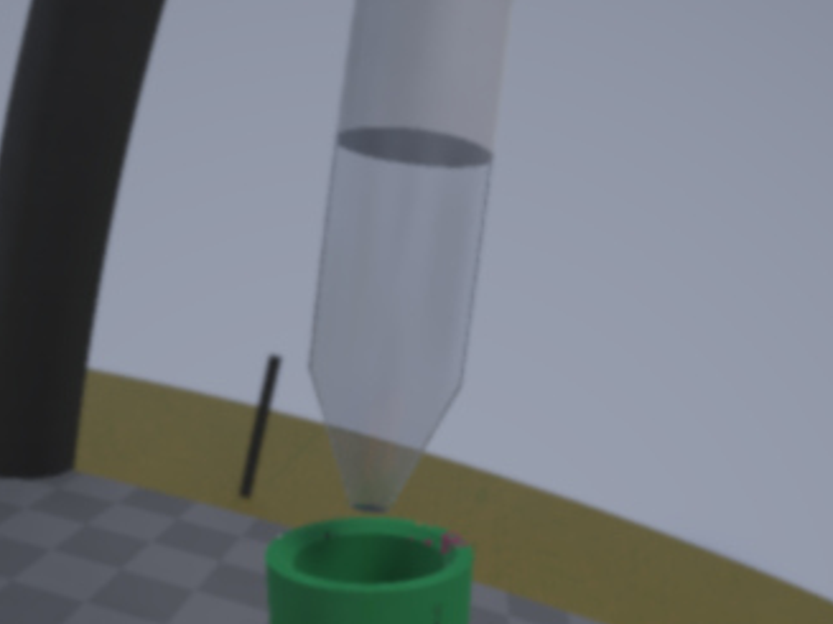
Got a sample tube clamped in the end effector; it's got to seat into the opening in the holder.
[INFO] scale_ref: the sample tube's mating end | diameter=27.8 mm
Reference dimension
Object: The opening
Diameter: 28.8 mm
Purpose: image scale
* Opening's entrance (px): (369,549)
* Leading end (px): (369,508)
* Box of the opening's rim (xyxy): [292, 524, 446, 579]
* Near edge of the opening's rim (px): (369,579)
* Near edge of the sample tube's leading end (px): (369,512)
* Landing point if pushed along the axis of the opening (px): (369,544)
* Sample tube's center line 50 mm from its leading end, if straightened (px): (369,236)

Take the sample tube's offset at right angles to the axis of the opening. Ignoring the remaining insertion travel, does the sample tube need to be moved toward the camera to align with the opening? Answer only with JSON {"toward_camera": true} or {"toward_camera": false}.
{"toward_camera": true}

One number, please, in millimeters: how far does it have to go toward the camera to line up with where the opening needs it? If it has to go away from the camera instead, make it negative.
+2 mm

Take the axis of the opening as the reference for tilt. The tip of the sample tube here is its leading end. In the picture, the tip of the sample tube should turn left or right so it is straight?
right

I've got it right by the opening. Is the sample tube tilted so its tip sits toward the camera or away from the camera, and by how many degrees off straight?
Tip toward the camera, 5°

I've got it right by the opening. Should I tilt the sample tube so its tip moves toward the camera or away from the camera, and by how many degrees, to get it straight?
Tip away from the camera, 5°
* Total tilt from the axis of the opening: 8°
